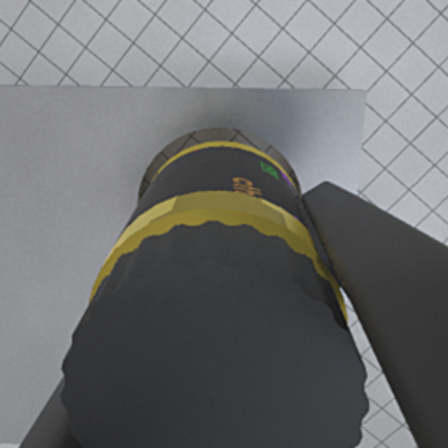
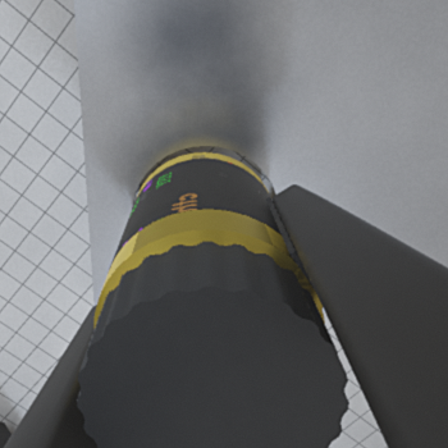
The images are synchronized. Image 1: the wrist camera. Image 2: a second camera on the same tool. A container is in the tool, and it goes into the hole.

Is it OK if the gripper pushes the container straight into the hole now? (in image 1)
Yes. It's lined up and straight, so push it straight in.
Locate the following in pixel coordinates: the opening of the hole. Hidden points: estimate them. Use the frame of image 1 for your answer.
(219,209)
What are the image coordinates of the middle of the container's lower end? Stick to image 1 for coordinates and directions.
(221,215)
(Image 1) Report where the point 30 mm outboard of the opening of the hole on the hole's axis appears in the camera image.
(215,263)
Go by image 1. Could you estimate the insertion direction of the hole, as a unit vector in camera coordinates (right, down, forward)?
[0.07, -0.26, 0.96]
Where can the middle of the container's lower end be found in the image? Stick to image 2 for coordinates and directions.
(202,217)
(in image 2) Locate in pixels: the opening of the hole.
(205,217)
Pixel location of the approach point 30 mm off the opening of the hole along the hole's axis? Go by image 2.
(208,274)
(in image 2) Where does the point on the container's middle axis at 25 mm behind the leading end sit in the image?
(204,263)
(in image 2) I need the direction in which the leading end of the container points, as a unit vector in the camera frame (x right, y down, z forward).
[0.04, -0.31, 0.95]
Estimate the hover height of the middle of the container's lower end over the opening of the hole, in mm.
2
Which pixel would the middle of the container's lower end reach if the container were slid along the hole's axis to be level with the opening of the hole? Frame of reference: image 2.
(202,215)
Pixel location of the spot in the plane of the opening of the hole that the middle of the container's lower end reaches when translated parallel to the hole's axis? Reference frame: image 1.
(221,213)
